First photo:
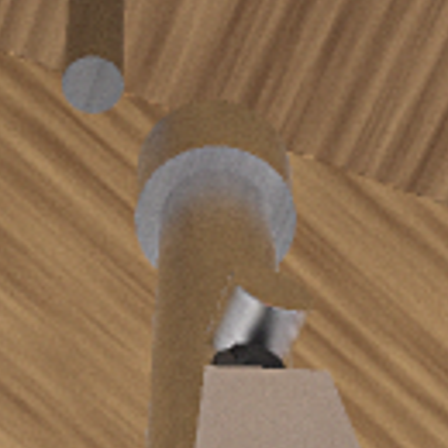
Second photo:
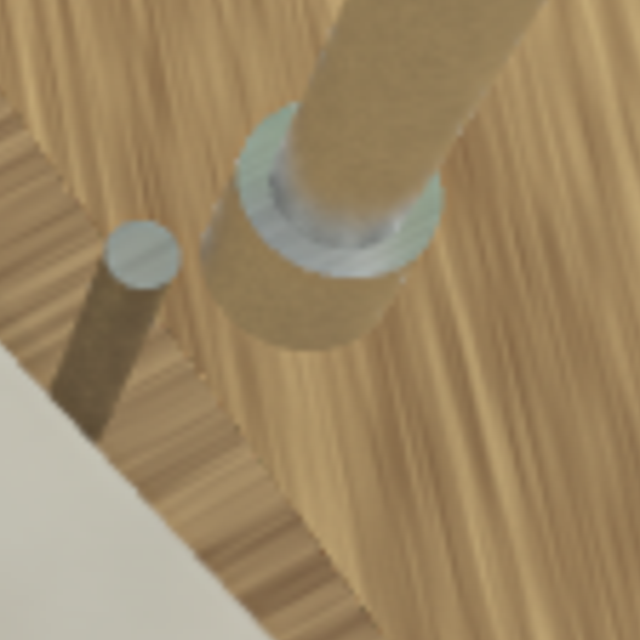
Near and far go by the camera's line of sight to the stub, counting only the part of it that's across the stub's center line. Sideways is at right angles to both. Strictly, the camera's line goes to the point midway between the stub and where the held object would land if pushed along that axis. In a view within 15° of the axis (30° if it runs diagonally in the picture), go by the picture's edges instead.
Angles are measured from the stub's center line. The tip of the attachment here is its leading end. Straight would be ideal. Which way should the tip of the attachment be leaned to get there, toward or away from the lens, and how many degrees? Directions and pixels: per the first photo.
Toward the lens, 3°
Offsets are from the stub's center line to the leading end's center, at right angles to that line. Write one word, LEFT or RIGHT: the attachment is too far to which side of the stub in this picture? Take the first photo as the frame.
RIGHT
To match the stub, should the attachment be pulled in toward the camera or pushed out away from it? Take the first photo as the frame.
Pulled in
